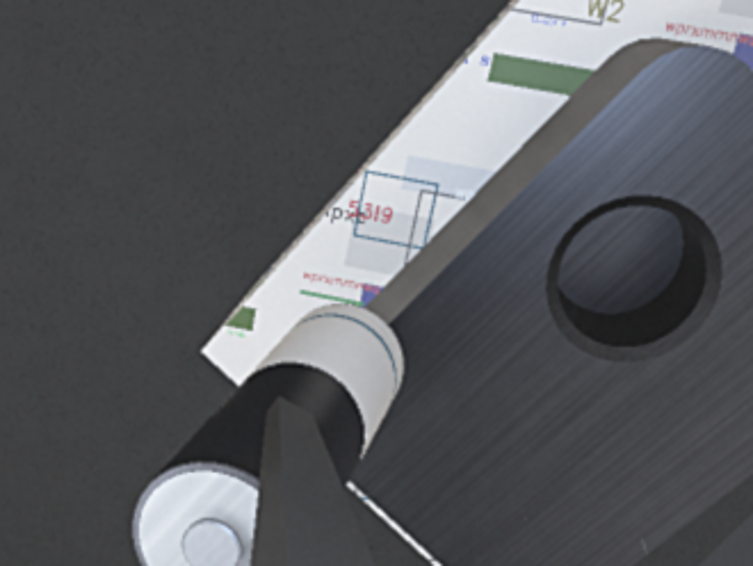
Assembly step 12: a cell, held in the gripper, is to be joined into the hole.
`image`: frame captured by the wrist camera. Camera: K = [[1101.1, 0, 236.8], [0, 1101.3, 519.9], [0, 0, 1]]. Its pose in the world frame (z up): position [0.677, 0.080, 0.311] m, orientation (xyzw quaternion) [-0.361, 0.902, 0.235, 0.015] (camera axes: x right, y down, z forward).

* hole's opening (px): (632, 281)
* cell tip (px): (343, 362)
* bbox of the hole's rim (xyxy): [558, 208, 708, 350]
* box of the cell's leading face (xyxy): [284, 303, 403, 419]
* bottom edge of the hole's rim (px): (622, 350)
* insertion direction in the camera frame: [0.20, -0.41, 0.89]
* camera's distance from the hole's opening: 19.5 cm
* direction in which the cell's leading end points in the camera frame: [0.30, -0.43, 0.85]
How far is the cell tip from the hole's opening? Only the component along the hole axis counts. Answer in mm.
Hard to tell when looking along the axis: about 0 to 16 mm. A look from the side would settle it.
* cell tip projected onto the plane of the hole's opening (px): (346, 353)
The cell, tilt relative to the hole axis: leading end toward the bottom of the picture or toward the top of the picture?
up
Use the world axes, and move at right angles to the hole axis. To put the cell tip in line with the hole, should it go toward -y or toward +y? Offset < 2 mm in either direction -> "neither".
-y
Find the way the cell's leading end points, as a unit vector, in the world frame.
[-0.06, -0.09, -0.99]
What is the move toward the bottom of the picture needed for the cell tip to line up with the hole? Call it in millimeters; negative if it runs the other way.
-14.8
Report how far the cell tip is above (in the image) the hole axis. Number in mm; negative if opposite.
-14.8
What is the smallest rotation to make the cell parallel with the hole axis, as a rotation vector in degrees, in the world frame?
[5, -3, 0]
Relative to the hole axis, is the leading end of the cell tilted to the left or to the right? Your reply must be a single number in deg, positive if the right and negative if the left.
6
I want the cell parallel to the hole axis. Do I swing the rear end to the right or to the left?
right
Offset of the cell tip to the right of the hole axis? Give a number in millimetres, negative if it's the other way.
-46.2
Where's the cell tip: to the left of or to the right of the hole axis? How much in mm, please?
46.2 mm left
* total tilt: 6 degrees
